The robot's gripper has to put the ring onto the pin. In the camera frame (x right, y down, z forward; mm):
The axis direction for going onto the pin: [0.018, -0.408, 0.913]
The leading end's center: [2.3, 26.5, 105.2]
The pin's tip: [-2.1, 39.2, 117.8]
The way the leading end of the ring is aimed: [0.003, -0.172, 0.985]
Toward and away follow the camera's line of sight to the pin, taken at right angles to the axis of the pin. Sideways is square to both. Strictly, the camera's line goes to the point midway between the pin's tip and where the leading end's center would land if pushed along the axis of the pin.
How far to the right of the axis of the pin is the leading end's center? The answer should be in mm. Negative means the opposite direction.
+4.1

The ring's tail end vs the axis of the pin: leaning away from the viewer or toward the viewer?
Toward

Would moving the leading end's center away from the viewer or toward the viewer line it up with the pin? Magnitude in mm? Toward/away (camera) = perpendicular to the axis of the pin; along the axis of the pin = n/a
Away, 16.9 mm

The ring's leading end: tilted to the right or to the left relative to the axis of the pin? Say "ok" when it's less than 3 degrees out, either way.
ok
